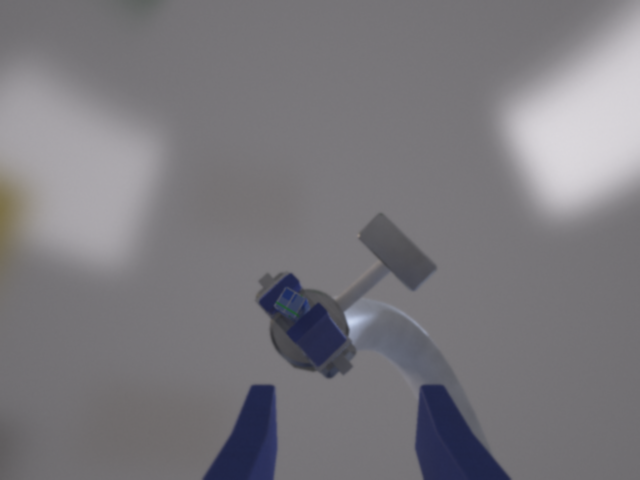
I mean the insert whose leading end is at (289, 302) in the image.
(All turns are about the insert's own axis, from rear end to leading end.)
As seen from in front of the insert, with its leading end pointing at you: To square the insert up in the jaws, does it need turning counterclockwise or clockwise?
Clockwise

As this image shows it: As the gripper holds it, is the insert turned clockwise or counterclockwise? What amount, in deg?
17° counterclockwise

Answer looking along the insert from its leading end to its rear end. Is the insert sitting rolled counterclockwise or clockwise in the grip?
Counterclockwise
